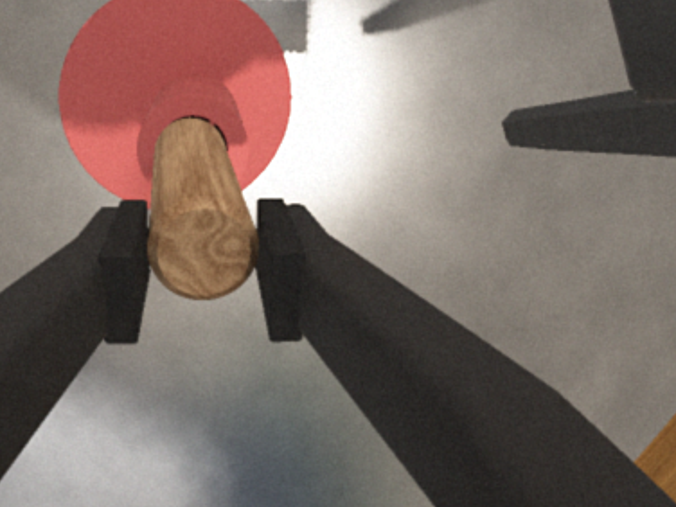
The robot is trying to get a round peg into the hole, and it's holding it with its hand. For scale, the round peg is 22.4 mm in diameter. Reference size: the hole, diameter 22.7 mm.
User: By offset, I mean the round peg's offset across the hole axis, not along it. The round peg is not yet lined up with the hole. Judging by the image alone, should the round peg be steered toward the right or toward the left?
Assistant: Toward the right

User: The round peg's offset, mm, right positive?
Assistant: -0.9 mm

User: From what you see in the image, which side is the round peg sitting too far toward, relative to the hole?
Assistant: The left

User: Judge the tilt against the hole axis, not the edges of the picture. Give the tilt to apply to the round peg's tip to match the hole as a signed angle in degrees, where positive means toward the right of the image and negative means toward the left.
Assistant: +2.8°

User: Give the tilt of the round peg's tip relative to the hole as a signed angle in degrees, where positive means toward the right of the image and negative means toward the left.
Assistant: -2.8°

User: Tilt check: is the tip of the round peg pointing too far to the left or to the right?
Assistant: left
